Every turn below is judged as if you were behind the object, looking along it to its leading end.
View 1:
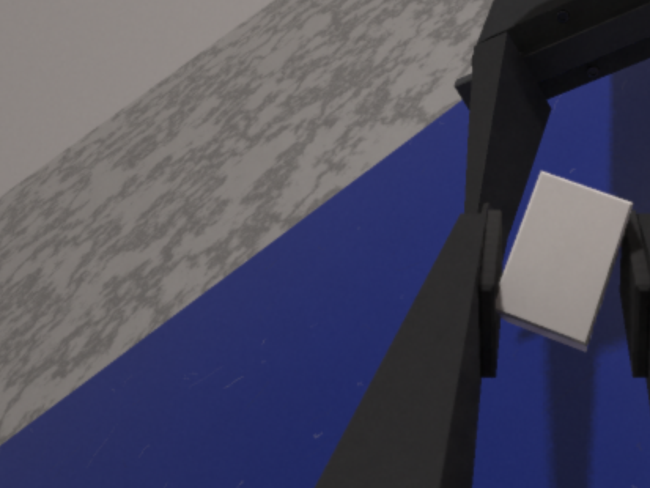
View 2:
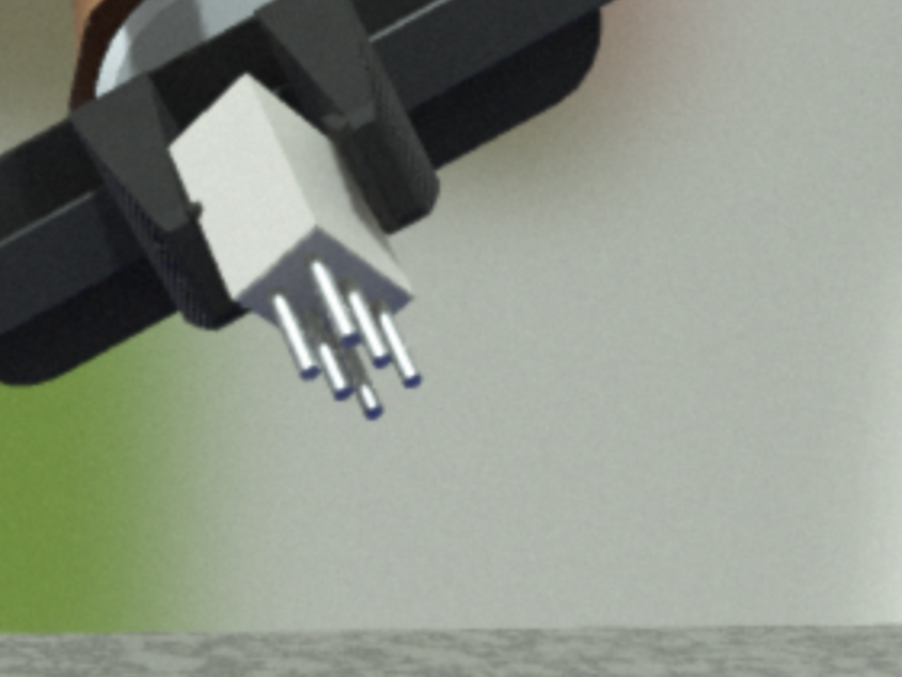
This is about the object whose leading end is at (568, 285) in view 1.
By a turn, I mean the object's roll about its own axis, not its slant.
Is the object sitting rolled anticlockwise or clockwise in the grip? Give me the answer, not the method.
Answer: Clockwise
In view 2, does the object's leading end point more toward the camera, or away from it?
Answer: Toward
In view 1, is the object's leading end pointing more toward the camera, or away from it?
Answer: Away
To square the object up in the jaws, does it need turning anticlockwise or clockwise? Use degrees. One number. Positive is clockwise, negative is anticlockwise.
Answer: -20
